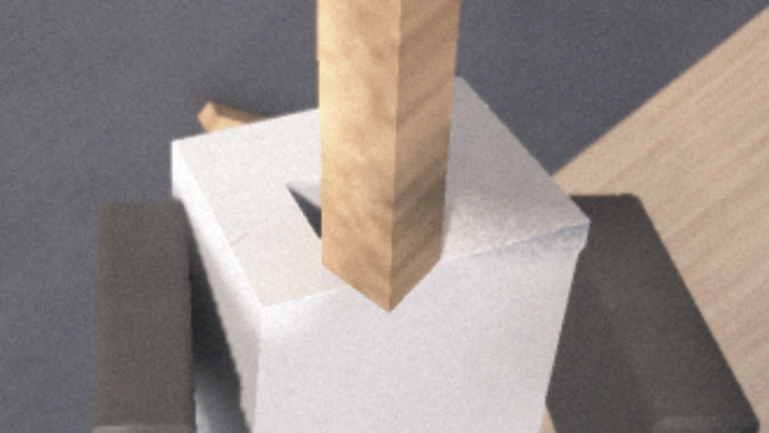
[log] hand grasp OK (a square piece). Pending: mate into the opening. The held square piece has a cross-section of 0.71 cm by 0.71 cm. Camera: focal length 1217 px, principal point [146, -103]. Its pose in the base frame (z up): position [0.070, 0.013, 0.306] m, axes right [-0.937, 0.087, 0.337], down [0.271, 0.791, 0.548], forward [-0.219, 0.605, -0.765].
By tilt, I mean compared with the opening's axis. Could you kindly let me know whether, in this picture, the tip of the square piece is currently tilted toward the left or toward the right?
The tip is tilted toward the right.
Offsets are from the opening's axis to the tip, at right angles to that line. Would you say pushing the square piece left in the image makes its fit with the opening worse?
No
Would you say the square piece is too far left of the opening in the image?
No
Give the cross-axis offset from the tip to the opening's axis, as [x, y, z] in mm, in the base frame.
[-0.3, 0.9, -8.5]
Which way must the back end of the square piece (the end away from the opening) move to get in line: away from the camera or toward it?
Away from the camera
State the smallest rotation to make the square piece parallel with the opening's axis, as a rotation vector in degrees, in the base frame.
[4, 0, -7]
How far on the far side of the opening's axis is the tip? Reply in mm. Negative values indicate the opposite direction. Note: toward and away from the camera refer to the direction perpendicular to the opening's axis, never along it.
-7
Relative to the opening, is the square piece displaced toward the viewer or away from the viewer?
Toward the viewer
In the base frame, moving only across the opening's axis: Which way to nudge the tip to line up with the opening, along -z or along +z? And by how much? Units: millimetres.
-z, 8 mm
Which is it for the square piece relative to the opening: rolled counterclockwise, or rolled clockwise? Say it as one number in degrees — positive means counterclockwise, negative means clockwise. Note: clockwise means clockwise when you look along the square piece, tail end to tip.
25
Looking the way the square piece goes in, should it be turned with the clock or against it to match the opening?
With it
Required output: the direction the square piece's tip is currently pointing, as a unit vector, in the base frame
[0.00, 1.00, 0.02]
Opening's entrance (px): [338, 200]
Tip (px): [380, 262]
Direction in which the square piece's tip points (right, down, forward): [0.09, 0.80, 0.59]
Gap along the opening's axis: 1 mm
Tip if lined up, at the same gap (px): [338, 195]
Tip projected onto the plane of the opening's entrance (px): [380, 269]
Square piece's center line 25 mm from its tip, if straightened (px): [412, 23]
